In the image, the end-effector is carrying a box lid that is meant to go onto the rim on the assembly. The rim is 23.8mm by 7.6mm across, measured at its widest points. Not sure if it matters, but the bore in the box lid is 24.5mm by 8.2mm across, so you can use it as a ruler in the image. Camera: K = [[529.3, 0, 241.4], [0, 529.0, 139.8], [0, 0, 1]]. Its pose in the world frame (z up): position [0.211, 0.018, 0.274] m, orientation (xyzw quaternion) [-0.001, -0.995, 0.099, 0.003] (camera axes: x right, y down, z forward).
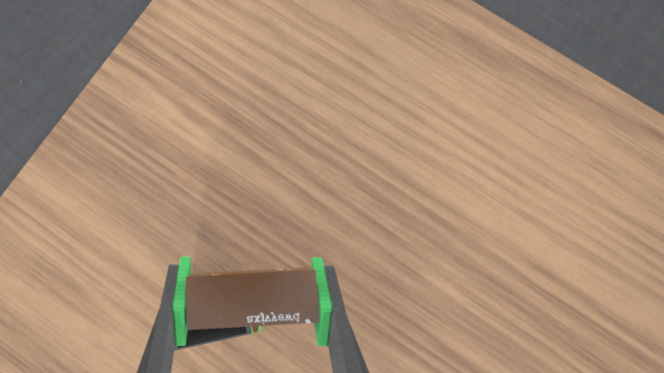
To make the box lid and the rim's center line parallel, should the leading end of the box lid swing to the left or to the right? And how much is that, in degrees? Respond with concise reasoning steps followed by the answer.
Leading end at (250, 293)
10 mm back along its center line: (251, 298)
If it were straight, that would be at (251, 298)
The difference has a component of 0.0 px to the left
At about 4.83 px/mm, that's 0.0 / 4.83 = 0.0 mm
Its back end leans asin(0.0 / 10) = 0° that way
Final answer: 0 deg
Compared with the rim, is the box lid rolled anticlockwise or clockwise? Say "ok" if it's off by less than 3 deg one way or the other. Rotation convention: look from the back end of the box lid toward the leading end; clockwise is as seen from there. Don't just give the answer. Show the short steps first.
Across its leading end, its midline runs from (191, 297) to (309, 290)
Matched to the rim, that would run from (192, 306) to (308, 281)
So it's rolled about 9° clockwise
Final answer: clockwise
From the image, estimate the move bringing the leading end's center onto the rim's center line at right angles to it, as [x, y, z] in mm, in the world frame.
[11.2, 13.8, 0.0]
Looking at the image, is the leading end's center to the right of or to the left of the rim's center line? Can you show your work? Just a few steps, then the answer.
Leading end at (250, 293), rim at (210, 329)
Gap along the axis ≈ 42.7 mm
Pushed straight on, it lands at (247, 281)
Its miss has a component of 37.1 px to the right
Scale that way ≈ 3.31 px/mm
Offset = 37.1 / 3.31 = 11.2 mm
Final answer: right
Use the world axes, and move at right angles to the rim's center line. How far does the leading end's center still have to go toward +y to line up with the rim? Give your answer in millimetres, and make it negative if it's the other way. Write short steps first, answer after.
Move to the right ≈ -11.2 mm, along [-1.00, 0.00, 0.00]
Move toward the bottom of the picture ≈ 13.8 mm, along [0.00, 1.00, 0.00]
y: -11.2 × 0.0 + 13.8 × 1.0 = 13.8 mm
Final answer: 13.8
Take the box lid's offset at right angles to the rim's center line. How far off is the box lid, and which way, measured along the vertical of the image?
13.8 mm toward the top
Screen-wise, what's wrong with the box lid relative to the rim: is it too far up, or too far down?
It's too far up on the screen.
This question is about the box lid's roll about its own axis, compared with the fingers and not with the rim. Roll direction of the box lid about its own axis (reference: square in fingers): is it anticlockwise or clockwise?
anticlockwise
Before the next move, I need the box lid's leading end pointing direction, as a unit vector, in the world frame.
[0.00, 0.00, -1.00]
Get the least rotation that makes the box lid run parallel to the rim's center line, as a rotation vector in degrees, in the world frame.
[0, 0, 0]
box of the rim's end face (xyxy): [169, 307, 252, 350]
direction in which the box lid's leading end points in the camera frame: [-0.01, 0.20, 0.98]
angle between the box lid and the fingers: 39 deg
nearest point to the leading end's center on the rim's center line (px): (200, 358)
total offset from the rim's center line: 17.8 mm
